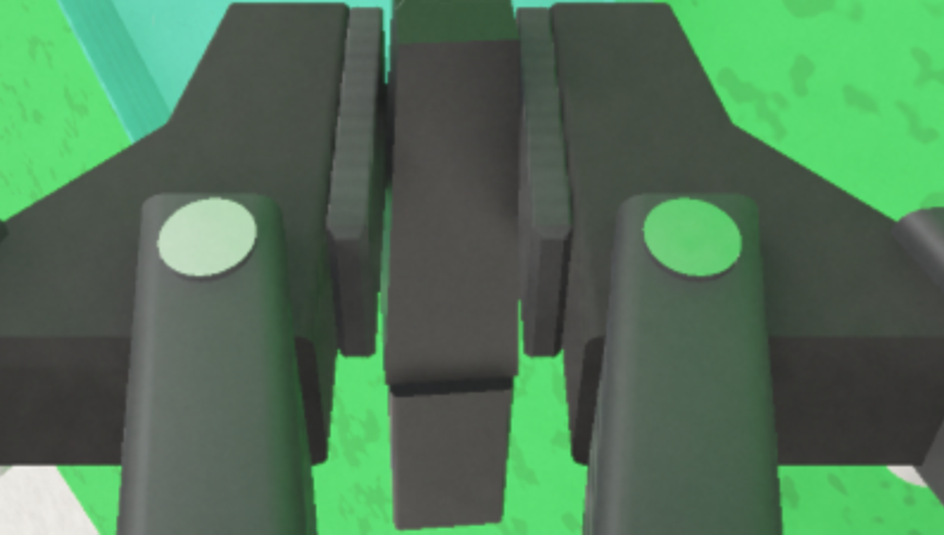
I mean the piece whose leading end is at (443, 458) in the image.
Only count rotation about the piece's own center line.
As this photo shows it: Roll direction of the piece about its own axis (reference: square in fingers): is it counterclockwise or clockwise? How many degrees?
counterclockwise, 4.8°

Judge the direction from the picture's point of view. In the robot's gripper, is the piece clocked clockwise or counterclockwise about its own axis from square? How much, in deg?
counterclockwise, 4.8°

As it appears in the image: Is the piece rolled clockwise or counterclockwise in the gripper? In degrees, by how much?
counterclockwise, 4.8°

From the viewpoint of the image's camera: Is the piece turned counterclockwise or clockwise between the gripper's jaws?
counterclockwise
